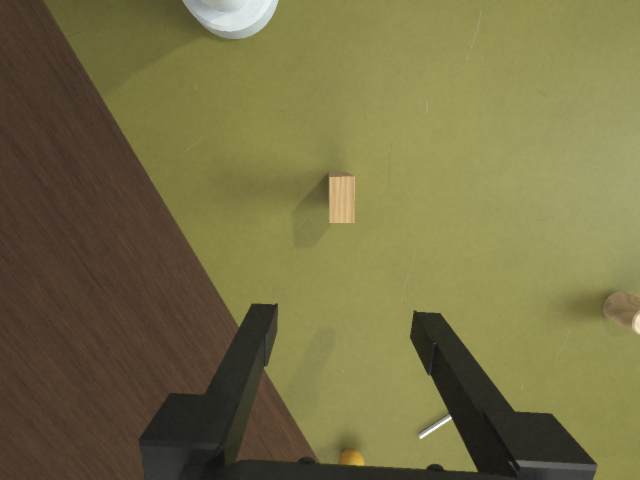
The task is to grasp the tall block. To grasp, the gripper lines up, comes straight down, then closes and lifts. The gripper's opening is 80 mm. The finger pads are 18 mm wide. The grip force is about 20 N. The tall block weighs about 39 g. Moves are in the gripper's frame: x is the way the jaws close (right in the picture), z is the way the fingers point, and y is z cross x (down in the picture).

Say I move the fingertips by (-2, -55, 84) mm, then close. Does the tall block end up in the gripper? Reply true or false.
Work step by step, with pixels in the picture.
Open fingertips: (292, 205) and (388, 209)
Their height above the table: 77 mm
Way in: clear.
The fingers overlap it by 19 mm from their tips.
Width at the pads: 19 mm
Once gripped, the pads press on it head-on.
Weight: about 39 g
Center of mass: (339, 193), 10 mm horizontally from the middle of where it's gripped
The pads can hold that.
Answer: true

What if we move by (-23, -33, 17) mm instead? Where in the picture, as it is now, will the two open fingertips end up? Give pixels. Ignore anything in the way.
(245, 253) and (373, 259)

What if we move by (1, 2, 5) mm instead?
(281, 315) and (411, 322)

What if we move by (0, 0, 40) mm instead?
(286, 289) and (395, 295)

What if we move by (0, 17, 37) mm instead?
(285, 312) and (394, 318)

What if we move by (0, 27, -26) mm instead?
(269, 388) and (419, 396)

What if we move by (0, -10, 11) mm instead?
(280, 292) and (408, 299)

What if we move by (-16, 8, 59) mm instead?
(270, 286) and (369, 291)

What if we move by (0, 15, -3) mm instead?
(276, 341) and (409, 348)
